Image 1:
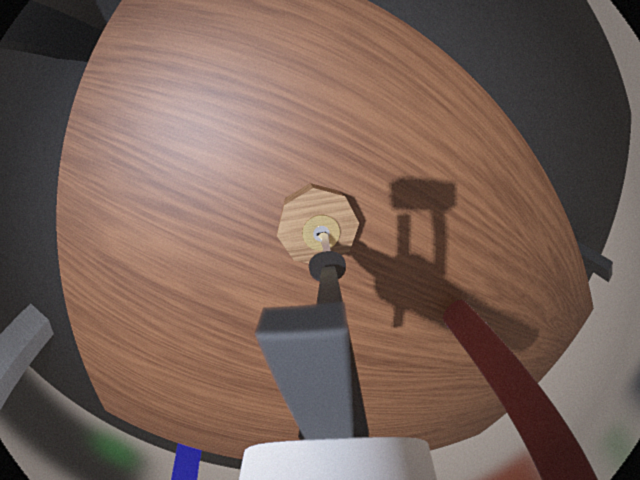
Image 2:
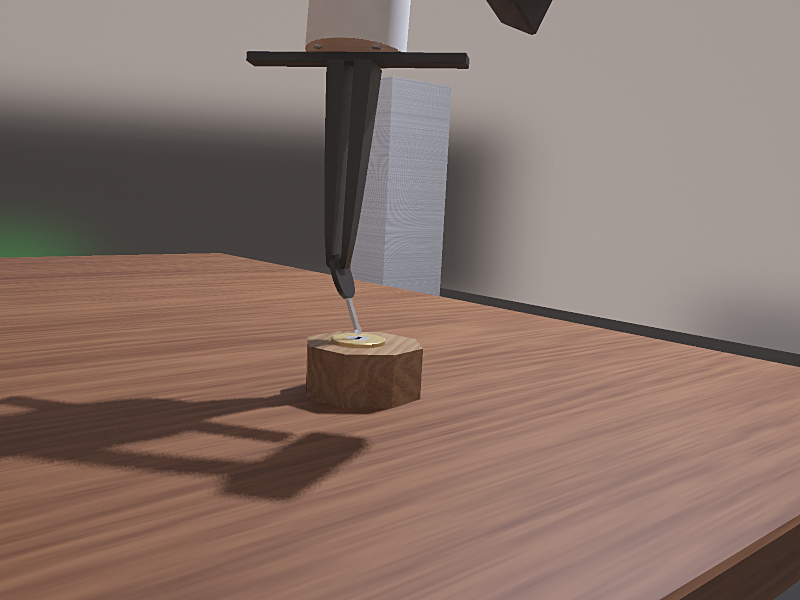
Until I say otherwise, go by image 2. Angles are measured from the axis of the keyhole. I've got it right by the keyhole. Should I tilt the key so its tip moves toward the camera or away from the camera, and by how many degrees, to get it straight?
Tip away from the camera, 11°

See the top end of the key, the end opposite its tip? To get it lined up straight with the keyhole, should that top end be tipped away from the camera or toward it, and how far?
Toward the camera, 11 degrees.

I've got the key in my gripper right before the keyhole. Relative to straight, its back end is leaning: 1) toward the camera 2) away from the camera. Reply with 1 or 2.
2

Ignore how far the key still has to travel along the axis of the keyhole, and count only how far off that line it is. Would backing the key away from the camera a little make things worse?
No

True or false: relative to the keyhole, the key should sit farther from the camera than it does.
True

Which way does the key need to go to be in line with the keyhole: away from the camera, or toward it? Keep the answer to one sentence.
It needs to go away from the camera.

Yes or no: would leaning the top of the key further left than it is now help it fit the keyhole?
no

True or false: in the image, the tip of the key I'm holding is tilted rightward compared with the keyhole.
True

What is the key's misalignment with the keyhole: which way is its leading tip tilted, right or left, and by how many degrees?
Right, 19 degrees
